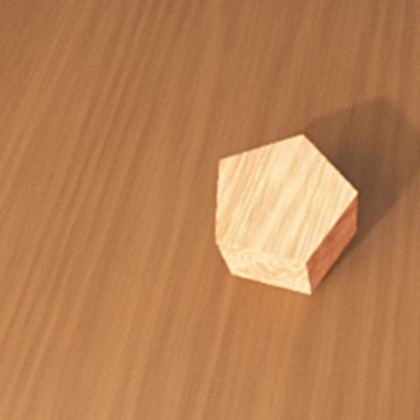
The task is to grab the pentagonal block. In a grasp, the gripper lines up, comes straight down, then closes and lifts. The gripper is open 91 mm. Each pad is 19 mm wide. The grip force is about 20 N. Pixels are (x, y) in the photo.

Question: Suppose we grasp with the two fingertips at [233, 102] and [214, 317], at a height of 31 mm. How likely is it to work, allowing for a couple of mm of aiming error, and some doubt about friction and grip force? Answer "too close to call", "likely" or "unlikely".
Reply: too close to call
